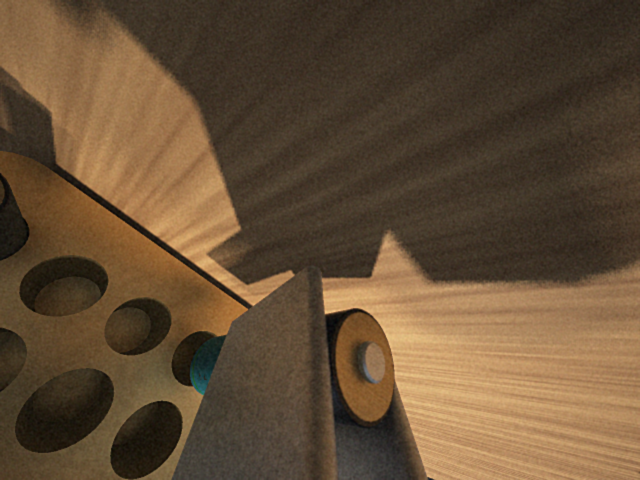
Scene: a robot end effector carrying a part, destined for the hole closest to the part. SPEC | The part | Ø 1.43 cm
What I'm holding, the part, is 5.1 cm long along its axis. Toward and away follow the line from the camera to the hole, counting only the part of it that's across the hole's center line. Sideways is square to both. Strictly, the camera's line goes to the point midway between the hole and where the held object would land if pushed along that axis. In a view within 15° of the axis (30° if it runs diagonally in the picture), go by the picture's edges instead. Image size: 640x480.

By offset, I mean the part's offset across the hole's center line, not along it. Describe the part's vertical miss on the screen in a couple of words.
Too far down

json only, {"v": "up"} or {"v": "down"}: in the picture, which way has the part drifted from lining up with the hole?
{"v": "down"}

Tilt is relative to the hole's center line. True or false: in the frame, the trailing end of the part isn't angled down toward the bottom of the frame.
True

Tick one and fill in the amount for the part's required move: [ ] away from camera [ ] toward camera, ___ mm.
Toward camera, 2 mm

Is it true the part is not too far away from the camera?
No

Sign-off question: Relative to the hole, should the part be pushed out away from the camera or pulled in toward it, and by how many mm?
In toward the camera, 2 mm
